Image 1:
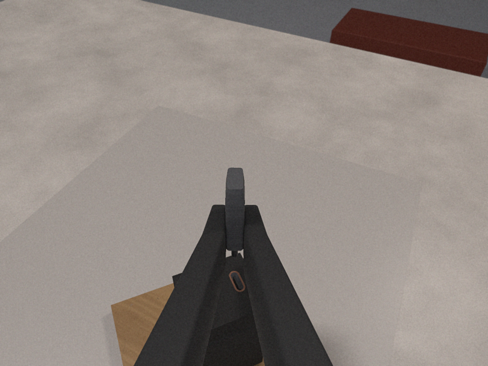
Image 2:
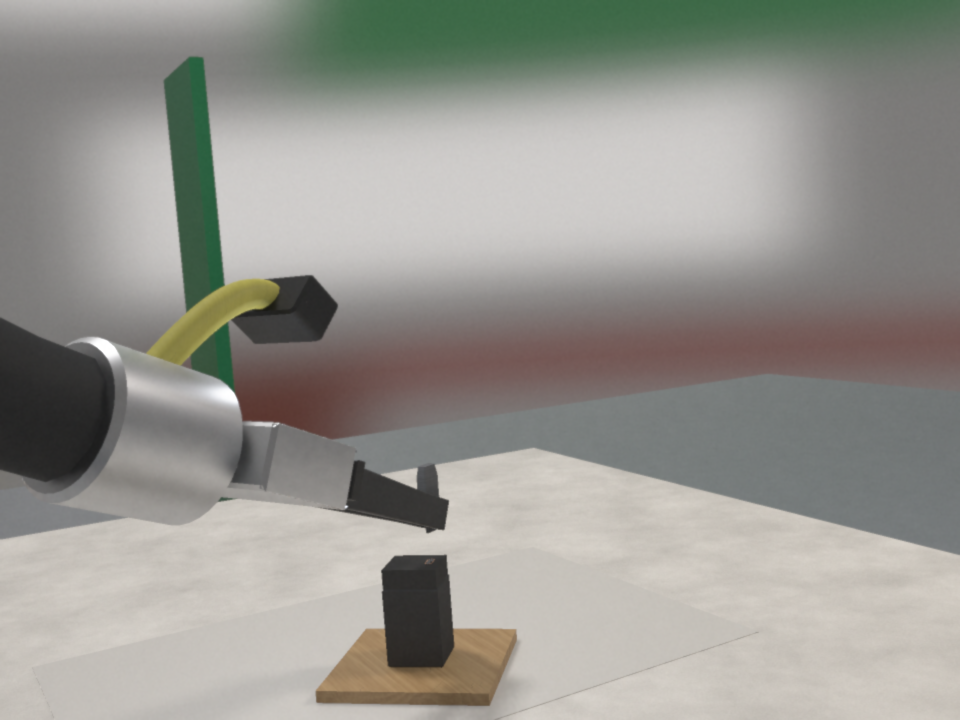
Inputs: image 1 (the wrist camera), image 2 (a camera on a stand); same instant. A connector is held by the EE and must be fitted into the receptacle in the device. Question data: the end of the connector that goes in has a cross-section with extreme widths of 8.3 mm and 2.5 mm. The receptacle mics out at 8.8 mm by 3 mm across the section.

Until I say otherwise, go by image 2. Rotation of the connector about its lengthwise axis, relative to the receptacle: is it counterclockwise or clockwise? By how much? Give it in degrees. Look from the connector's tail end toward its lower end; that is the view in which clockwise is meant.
23° clockwise

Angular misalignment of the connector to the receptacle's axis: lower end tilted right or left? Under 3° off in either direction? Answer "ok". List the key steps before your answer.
Lower end at (431, 531)
30 mm back along its center line: (427, 479)
If it were straight, that would be at (427, 479)
The difference has a component of 0.0 px right
At about 1.8 px/mm, that's 0.0 / 1.8 = 0.0 mm
Its tail end leans asin(0.0 / 30) = 0° that way
So: ok

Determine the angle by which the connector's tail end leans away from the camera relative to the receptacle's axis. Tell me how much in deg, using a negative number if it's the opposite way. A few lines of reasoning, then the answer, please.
If it were straight, the connector would be seen about 75° from end-on
It's seen about 75° from end-on
Its tail end leans 75 - 75 = 0°
So: 0

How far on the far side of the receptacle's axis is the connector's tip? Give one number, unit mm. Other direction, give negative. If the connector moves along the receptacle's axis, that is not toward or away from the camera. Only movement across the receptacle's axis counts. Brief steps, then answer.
Image 2: lower end at (431, 531), receptacle at (429, 561)
Image 1: lower end at (234, 248), receptacle at (237, 281)
Let g be the gap along the axis, d the offset away from image 2's camera, and s the offset to the right in image 2
s ≈ 2.1 mm
In image 2 it looks 16.4 mm out along the axis: 0.96 g + 0.28 d = 16.4
In image 1 it looks -1.2 mm across the axis (right is positive): -0.62 d + 0.78 s = -1.2
Solving: g = 15.7 mm, d = 4.6 mm
So: +4.6

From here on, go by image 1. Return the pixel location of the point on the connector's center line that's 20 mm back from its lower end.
(234, 214)

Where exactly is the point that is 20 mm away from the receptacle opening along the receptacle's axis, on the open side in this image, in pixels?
(237, 252)

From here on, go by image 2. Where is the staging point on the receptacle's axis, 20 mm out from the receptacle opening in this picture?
(427, 526)

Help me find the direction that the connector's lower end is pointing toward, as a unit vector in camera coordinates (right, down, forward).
[0.07, 0.99, 0.10]

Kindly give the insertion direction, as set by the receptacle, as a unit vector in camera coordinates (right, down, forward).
[0.07, 0.99, 0.10]

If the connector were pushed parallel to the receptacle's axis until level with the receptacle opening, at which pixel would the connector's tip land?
(433, 558)

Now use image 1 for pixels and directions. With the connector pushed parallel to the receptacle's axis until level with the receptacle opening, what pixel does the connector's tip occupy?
(234, 271)

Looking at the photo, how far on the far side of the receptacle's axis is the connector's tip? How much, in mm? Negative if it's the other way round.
+4.8

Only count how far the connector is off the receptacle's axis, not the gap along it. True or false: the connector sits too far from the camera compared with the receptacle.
True
